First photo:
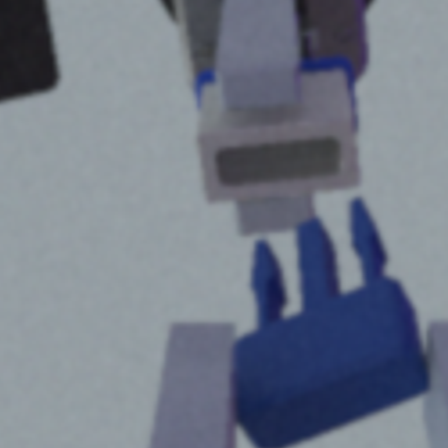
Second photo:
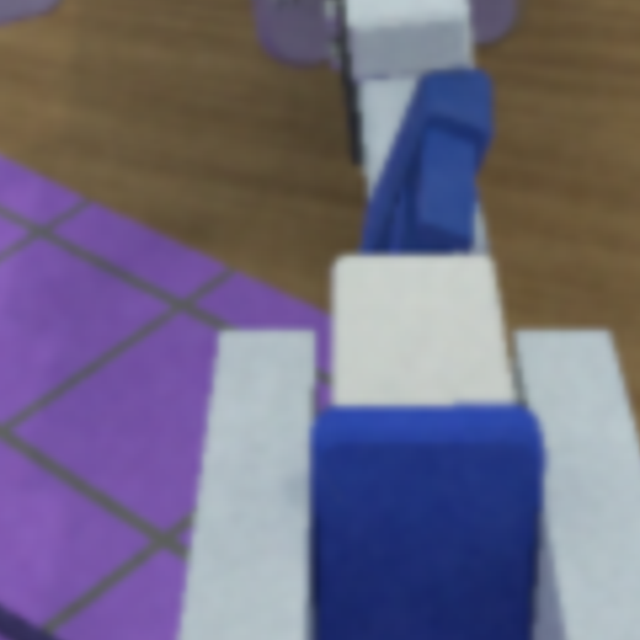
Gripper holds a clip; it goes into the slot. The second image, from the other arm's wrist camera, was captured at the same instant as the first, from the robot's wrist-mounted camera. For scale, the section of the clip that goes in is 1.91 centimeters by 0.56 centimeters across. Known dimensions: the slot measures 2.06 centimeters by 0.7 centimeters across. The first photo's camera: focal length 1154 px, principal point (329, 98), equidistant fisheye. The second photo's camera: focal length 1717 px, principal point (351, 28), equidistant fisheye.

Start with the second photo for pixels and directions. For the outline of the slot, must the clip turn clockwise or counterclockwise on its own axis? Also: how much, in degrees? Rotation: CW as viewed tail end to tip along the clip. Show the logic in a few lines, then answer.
Across its tip, its midline runs from (390, 294) to (443, 312)
Matched to the slot, that would run from (388, 302) to (445, 304)
So it's rolled about 20° counterclockwise
Answer: 20° clockwise
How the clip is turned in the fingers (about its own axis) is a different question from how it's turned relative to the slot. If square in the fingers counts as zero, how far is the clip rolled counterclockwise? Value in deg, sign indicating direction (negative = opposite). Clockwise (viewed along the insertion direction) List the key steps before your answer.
Across its tip, its midline runs from (390, 294) to (443, 312)
Square in the fingers, that would run from (388, 305) to (445, 301)
So it's rolled about 25° counterclockwise
Answer: 25
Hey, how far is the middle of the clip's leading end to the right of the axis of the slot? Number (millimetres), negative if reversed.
1.0
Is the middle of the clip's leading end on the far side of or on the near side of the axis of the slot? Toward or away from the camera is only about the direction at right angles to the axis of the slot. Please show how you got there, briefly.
The second photo: tip at (416, 303), slot at (411, 393)
The first photo: tip at (315, 233), slot at (278, 162)
Let g be the gap along the axis, d the offset away from the second photo's camera, and s the offset to the right in the second photo
s ≈ 1.0 mm
In the second photo it looks 8.8 mm out along the axis: 0.53 g - 0.85 d + 0.01 s = 8.8
In the first photo it looks 5.0 mm across the axis (right is positive): 1.0 d + 0.01 s = 5.0
Solving: g = 24.6 mm, d = 5.0 mm
Answer: far side
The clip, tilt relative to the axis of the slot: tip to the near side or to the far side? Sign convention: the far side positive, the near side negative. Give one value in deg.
-1
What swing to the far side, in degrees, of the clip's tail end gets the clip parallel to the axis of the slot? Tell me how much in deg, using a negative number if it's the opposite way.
-1
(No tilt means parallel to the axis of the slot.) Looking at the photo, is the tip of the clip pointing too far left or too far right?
It's pointing too far left.
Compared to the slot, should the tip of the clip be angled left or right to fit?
Right.
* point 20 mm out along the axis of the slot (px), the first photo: (280, 214)
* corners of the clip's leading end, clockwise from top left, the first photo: (253, 241), (361, 195), (376, 225), (270, 270)
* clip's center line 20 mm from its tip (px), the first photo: (323, 311)
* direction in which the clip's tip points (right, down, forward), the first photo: [-0.06, -0.41, 0.91]
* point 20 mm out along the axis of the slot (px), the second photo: (405, 282)
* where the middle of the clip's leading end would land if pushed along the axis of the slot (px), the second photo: (426, 441)
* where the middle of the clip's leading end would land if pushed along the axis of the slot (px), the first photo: (309, 166)
